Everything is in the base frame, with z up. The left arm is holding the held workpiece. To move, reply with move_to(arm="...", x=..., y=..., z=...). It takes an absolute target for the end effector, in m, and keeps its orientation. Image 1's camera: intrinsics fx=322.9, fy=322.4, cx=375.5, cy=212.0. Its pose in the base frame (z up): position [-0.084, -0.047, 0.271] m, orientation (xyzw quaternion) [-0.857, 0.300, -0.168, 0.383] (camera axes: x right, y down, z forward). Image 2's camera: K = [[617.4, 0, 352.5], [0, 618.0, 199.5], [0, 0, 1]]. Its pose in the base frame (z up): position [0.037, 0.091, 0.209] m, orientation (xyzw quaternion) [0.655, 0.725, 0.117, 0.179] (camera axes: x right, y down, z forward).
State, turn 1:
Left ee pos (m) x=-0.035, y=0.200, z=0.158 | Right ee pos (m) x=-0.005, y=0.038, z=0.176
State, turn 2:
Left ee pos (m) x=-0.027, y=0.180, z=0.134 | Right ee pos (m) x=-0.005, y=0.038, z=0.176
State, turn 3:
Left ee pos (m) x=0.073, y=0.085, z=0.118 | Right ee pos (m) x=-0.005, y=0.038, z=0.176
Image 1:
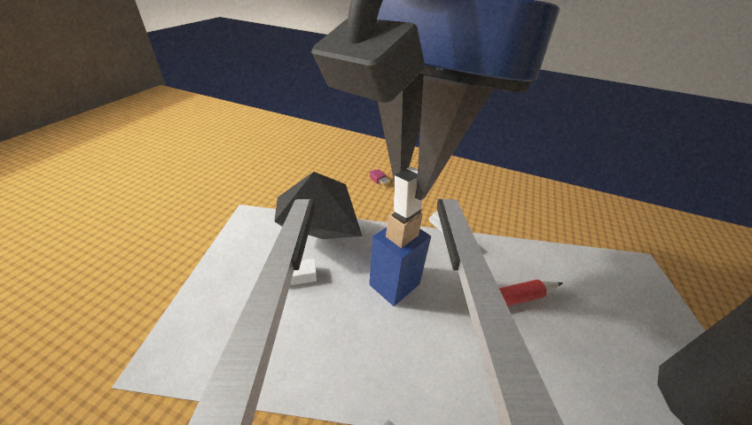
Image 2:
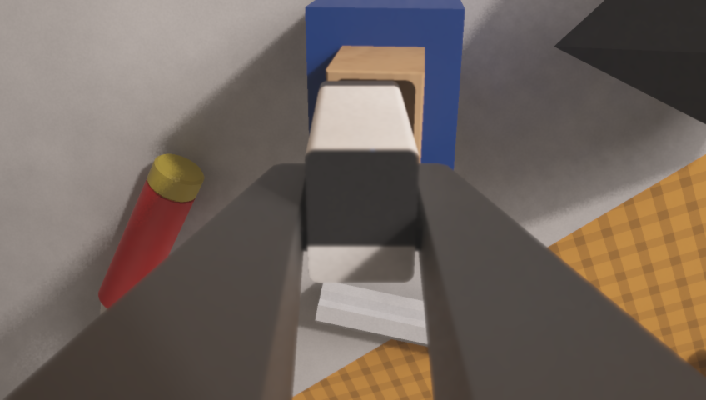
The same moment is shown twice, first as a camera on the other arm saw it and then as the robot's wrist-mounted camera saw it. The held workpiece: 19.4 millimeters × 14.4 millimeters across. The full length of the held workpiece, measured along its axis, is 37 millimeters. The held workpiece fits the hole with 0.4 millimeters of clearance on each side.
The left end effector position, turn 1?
x=-0.035, y=0.200, z=0.158
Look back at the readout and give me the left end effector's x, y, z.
x=0.073, y=0.085, z=0.118
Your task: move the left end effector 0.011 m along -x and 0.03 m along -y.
move_to(arm="left", x=0.062, y=0.055, z=0.118)
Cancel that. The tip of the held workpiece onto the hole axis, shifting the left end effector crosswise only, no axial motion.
move_to(arm="left", x=0.074, y=0.088, z=0.118)
